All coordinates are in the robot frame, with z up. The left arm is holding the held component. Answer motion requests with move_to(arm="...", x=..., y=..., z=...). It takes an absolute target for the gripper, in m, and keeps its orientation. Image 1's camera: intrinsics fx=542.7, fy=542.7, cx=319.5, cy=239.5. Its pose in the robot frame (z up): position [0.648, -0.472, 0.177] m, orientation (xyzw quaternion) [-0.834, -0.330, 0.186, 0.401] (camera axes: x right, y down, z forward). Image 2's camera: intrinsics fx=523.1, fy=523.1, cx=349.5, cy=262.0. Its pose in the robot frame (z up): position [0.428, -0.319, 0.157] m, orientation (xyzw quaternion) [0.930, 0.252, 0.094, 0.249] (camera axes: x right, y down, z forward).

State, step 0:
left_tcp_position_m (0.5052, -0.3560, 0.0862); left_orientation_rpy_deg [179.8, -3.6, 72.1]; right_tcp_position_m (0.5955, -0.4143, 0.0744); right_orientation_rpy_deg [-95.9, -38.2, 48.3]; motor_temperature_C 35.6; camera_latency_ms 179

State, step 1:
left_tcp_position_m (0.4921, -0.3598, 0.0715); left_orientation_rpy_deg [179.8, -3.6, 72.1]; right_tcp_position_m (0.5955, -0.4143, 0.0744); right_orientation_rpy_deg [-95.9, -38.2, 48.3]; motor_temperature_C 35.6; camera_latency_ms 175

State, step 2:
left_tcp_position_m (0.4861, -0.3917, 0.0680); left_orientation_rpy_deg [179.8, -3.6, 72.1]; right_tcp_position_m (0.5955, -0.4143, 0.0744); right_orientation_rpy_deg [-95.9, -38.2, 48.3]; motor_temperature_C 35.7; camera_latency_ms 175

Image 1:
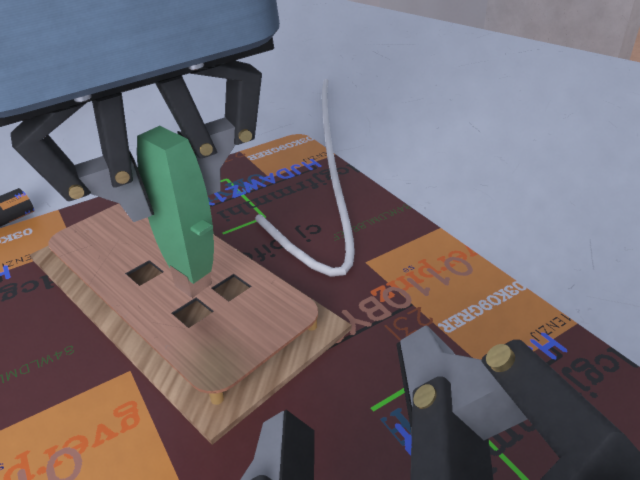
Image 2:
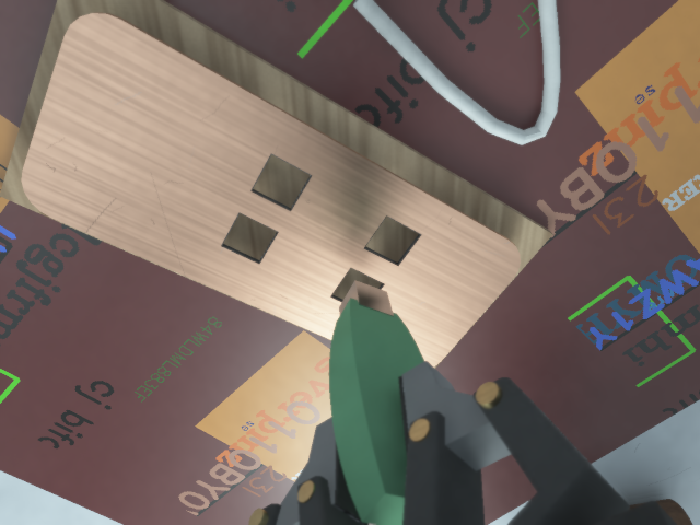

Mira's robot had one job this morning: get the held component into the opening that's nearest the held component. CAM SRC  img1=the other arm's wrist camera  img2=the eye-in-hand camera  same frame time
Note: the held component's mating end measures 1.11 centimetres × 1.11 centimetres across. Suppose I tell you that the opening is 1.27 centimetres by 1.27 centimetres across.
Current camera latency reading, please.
175 ms

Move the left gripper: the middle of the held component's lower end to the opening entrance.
move_to(arm="left", x=0.4878, y=-0.3961, z=0.0565)

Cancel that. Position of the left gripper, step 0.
(0.5052, -0.3560, 0.0862)

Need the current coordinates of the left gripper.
(0.4861, -0.3917, 0.0680)
